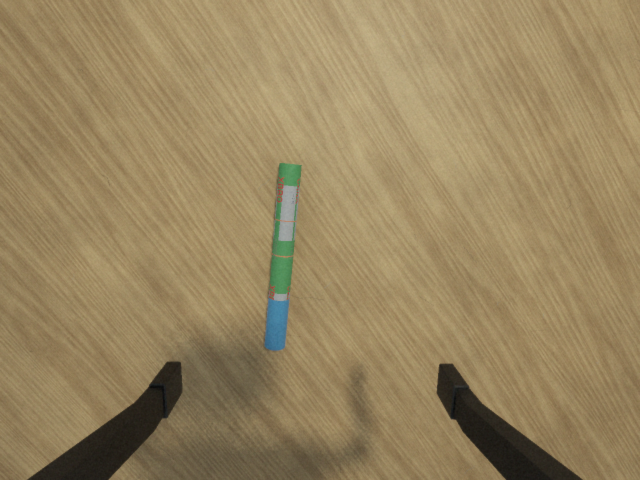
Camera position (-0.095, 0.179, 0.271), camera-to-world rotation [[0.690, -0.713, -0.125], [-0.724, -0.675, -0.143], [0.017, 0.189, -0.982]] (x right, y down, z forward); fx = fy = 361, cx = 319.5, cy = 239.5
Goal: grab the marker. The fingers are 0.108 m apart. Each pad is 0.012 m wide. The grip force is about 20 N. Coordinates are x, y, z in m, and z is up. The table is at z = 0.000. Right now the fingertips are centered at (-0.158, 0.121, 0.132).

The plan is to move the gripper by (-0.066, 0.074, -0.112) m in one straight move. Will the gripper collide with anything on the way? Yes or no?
No

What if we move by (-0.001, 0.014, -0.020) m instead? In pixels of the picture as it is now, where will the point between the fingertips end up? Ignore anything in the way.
(288, 337)

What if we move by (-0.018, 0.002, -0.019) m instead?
(282, 377)

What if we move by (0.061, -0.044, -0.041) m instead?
(450, 308)

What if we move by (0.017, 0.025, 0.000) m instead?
(294, 312)
